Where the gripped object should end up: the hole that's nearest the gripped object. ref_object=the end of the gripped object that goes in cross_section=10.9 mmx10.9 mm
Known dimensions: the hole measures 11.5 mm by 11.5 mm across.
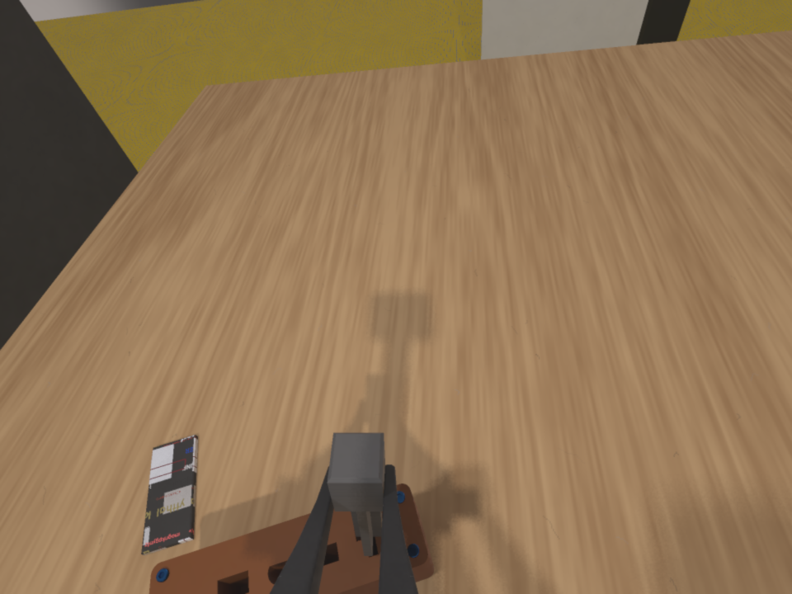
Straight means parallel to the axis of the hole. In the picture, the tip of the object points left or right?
left
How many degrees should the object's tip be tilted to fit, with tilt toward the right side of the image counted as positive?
7°
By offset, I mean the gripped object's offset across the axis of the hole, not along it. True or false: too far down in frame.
True
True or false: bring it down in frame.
False
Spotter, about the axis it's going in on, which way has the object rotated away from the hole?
Clockwise
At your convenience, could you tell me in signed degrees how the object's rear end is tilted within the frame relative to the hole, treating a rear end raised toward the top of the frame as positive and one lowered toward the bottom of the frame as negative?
+7°
